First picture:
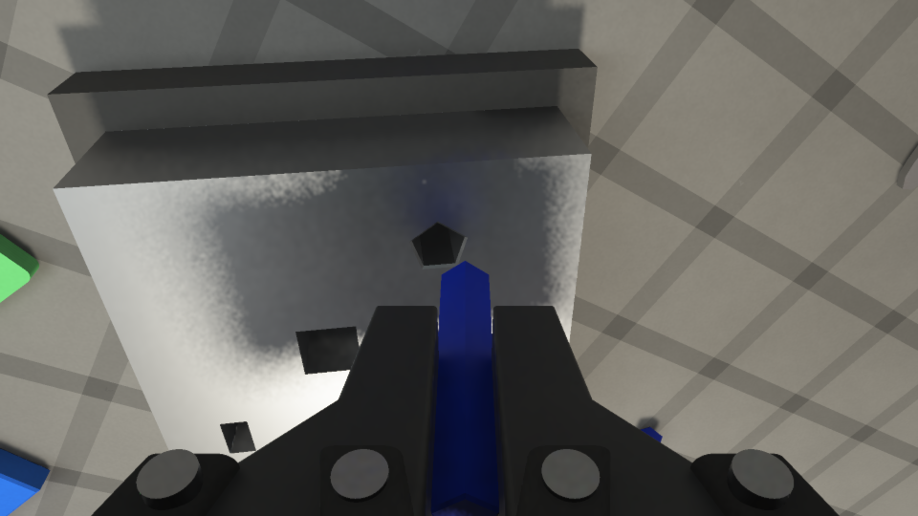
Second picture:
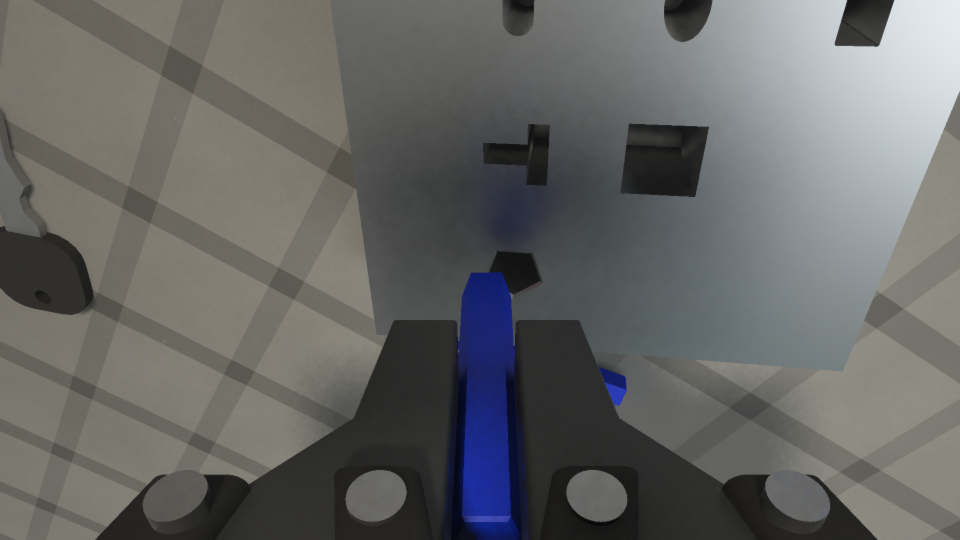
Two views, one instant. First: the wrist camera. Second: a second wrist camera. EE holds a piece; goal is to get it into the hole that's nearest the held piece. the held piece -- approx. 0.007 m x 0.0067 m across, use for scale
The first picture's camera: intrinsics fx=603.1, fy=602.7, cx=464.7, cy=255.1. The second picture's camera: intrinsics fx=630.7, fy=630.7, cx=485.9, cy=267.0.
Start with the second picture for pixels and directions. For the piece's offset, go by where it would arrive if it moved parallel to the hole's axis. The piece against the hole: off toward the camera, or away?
toward the camera
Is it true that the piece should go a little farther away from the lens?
Yes
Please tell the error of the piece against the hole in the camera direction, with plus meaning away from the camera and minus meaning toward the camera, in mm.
-1 mm
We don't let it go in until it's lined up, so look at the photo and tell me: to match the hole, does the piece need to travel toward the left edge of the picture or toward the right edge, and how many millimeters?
Toward the right edge, 3 mm
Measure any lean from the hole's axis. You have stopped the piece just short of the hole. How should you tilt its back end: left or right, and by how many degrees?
Left, 7°
